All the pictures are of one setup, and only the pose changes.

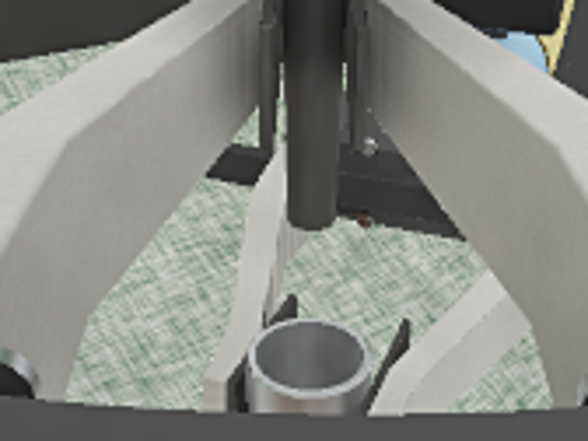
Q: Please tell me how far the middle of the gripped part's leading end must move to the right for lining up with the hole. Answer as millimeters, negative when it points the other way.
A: 0.0

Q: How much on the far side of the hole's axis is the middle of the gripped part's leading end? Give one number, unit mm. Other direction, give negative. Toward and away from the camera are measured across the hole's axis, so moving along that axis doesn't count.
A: 0.0

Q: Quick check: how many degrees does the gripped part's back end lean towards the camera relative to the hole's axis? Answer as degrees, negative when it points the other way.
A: 0
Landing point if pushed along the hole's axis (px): [309, 354]

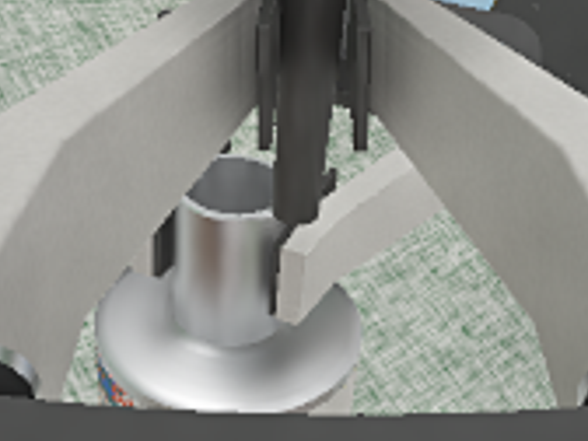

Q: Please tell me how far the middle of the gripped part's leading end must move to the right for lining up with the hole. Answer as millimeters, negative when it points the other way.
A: -11.1

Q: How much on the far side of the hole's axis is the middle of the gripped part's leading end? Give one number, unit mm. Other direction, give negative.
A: -18.6

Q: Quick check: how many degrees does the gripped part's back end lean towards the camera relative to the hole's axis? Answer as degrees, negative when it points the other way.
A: 0
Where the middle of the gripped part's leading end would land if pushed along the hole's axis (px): [292, 247]

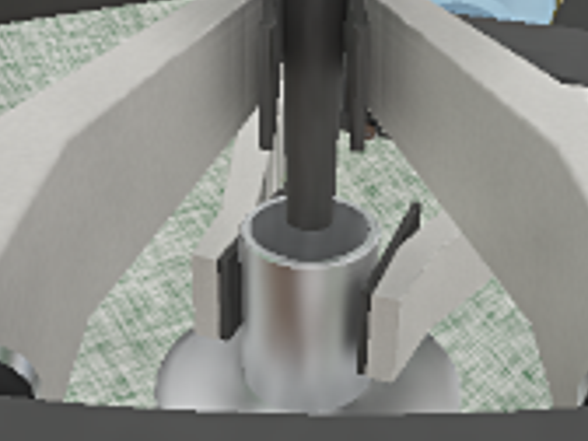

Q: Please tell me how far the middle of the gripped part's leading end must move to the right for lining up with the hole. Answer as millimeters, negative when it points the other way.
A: 0.1

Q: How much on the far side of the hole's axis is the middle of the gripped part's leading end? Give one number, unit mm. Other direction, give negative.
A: 2.1

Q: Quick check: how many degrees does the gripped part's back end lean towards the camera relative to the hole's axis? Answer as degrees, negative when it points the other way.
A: 0
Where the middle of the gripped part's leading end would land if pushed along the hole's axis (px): [309, 220]

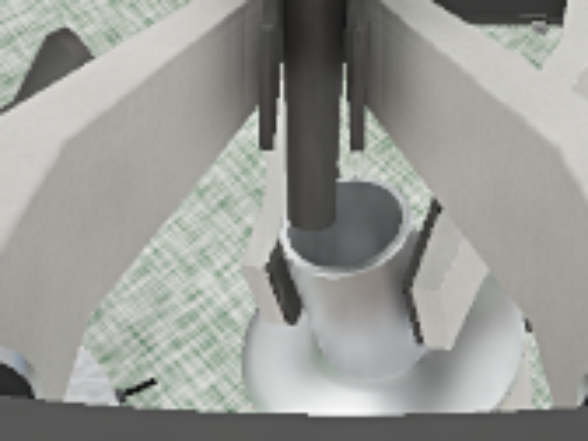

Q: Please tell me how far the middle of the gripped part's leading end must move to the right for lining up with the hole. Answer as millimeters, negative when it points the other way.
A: 5.0

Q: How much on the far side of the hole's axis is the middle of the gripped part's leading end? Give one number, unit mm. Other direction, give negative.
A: -0.1

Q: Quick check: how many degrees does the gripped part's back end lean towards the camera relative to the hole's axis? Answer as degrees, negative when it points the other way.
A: -13
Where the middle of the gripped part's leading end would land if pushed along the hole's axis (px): [316, 232]

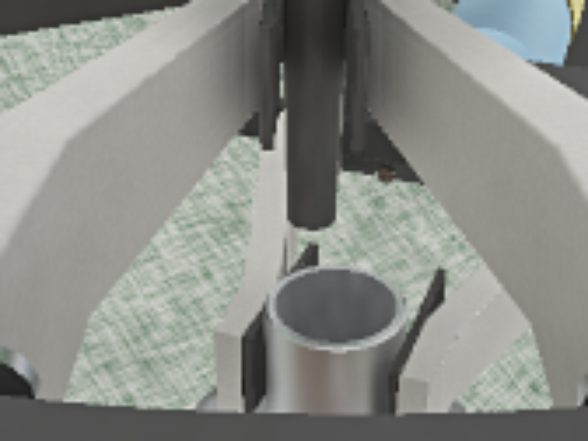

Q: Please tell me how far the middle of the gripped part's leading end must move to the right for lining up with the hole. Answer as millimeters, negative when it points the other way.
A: 4.4

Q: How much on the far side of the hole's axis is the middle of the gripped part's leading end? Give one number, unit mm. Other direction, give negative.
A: 11.1

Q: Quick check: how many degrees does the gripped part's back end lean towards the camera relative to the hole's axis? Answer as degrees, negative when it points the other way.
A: 0
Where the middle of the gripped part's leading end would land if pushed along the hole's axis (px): [310, 264]

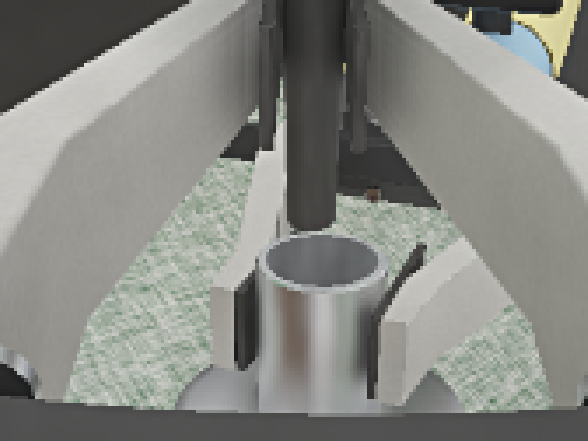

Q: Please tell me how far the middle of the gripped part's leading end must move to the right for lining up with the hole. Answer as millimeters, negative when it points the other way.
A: 2.0

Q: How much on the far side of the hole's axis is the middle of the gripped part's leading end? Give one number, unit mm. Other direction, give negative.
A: -4.8

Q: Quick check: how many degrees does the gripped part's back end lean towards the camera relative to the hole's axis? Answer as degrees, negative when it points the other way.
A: 7
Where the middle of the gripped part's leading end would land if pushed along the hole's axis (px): [310, 271]

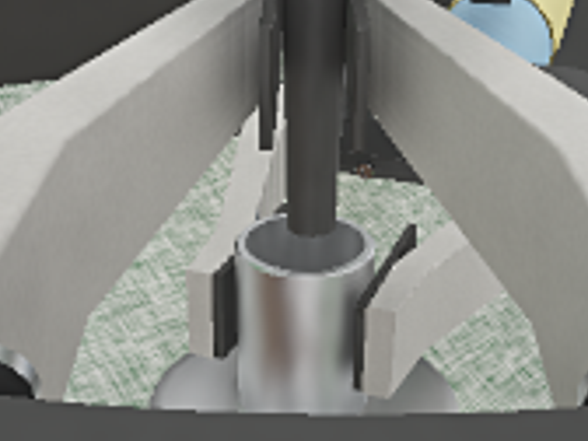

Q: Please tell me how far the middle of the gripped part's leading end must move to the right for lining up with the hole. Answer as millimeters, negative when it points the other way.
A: -1.0

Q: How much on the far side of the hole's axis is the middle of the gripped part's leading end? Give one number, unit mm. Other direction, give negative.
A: 0.1

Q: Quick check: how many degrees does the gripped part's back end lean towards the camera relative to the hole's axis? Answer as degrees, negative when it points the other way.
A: 0
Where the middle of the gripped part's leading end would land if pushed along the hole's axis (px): [311, 241]

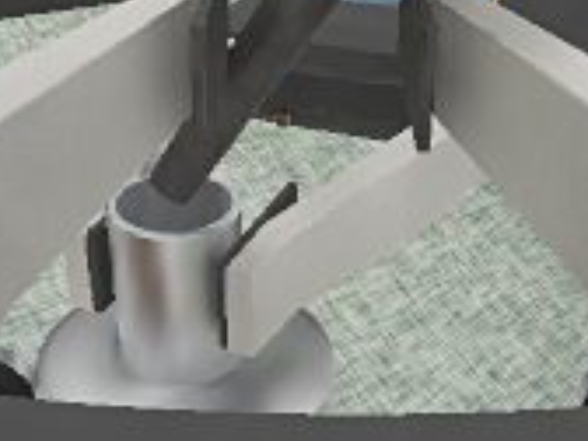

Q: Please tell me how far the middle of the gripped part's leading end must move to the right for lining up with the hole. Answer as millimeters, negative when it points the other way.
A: 0.4

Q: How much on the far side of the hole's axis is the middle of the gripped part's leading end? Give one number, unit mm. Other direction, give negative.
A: -2.7
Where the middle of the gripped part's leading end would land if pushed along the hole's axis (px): [171, 210]
